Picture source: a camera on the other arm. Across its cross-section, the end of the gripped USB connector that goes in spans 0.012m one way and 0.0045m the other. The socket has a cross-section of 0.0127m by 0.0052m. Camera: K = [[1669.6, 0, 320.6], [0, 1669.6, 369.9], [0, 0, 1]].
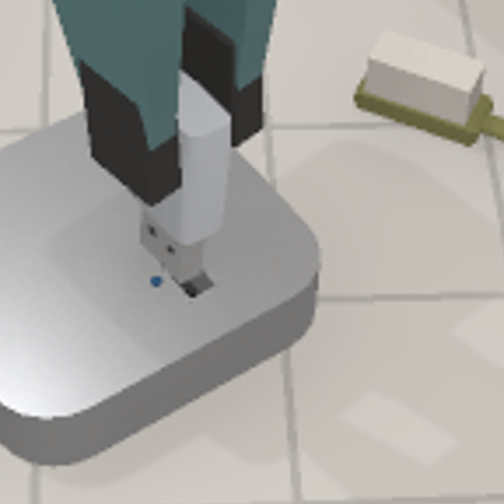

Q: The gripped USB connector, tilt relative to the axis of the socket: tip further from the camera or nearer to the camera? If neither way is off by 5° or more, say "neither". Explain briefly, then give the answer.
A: If it were straight, the gripped USB connector would be seen about 40° from end-on
It's seen about 43° from end-on
Its top leans 43 - 40 = 3° further from the camera, so its tip points nearer to the camera
So: neither
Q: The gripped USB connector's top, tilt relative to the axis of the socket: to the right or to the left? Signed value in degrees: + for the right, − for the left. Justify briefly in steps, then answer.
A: Tip at x=170, y=258
30 mm back along its center line: x=181, y=127
If it were straight, that would be at x=166, y=135
The difference has a component of 14.7 px to the right
At about 6.42 px/mm, that's 14.7 / 6.42 = 2.3 mm
Its top leans asin(2.3 / 30) = 4° that way, so its tip points to the left
So: +4
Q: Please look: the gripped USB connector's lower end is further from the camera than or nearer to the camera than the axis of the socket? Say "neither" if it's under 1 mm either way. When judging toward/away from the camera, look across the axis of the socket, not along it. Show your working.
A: Tip at x=170, y=258, socket at x=182, y=268
Gap along the axis ≈ 2.5 mm
Pushed straight in, it lands at x=170, y=267
Its miss has a component of 1.1 px further from the camera
Scale that way ≈ 4.51 px/mm
Offset = 1.1 / 4.51 = 0.2 mm
So: neither
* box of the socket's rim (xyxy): [149, 238, 216, 299]
